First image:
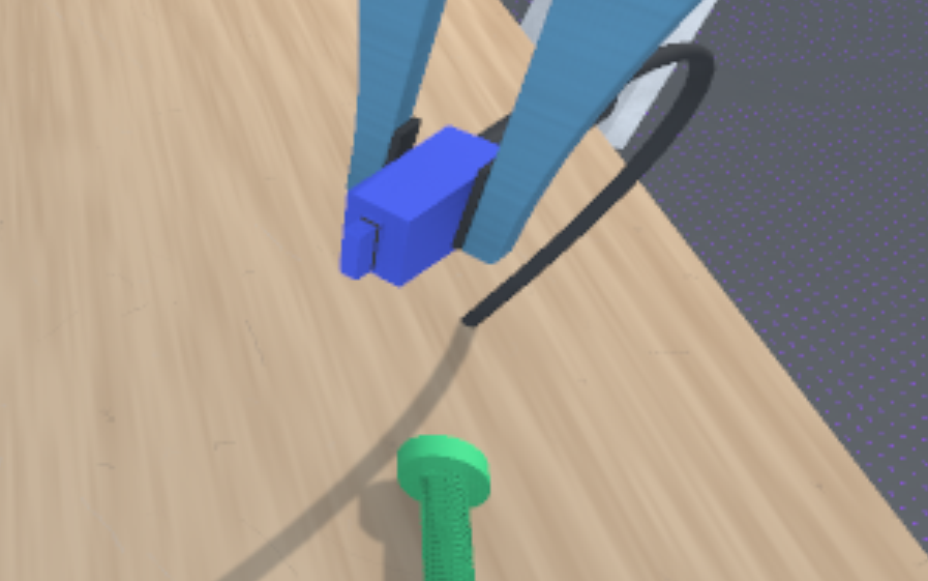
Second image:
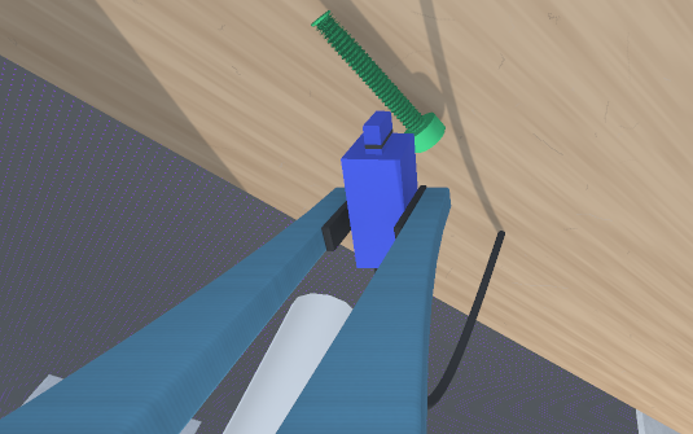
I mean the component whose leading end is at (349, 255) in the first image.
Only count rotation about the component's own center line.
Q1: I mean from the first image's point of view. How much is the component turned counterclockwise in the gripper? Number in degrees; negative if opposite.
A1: +6

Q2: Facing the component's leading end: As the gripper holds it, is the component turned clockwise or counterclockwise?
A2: Counterclockwise

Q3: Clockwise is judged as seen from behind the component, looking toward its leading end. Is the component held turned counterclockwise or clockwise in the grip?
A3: Clockwise
